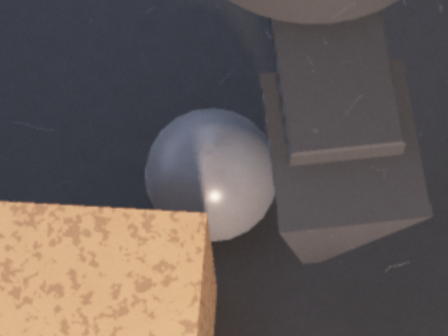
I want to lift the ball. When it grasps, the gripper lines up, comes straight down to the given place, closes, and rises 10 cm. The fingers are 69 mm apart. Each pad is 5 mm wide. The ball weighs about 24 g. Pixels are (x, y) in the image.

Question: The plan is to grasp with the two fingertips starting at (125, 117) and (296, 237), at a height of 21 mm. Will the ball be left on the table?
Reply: No.
